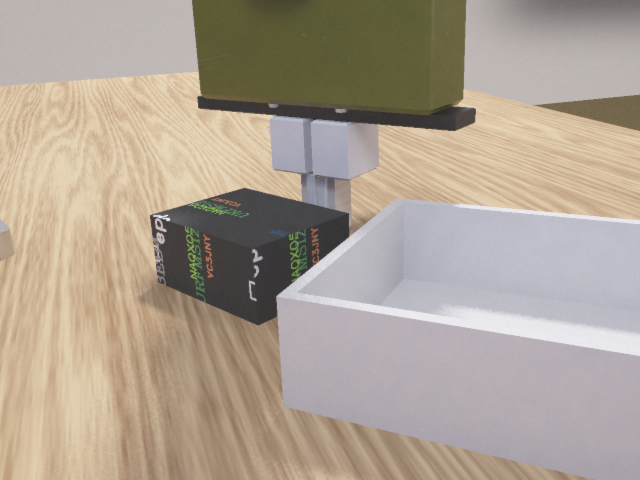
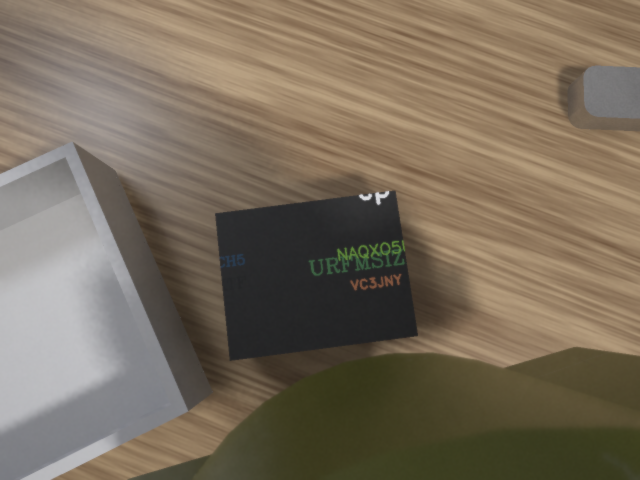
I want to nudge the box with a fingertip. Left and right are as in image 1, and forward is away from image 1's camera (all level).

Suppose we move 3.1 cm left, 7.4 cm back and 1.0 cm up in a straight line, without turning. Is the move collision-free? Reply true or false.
false
